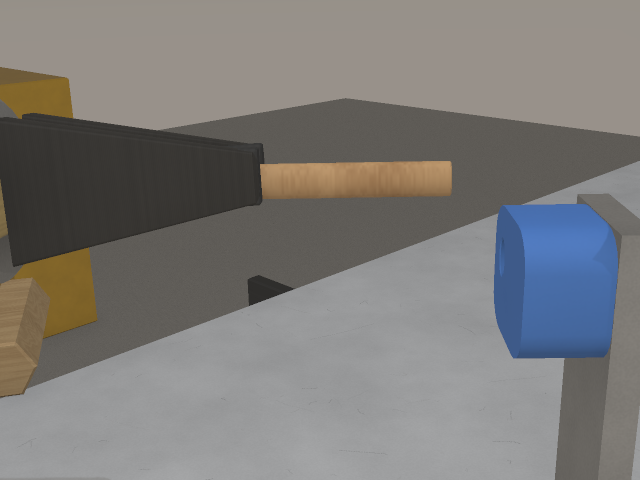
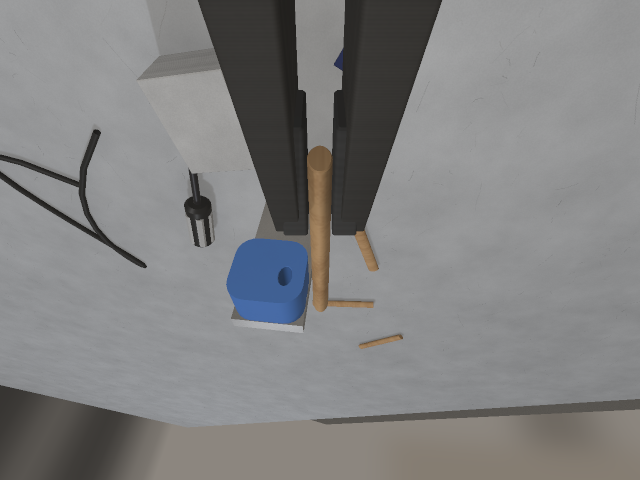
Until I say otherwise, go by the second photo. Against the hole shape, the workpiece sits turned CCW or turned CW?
CCW
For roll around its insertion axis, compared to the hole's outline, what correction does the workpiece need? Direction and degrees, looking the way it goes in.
Clockwise 6°
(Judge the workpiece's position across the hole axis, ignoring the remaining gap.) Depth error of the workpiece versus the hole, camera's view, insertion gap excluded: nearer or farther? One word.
nearer
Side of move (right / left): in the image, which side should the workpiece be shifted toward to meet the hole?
Left
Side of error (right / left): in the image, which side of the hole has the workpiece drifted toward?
Right
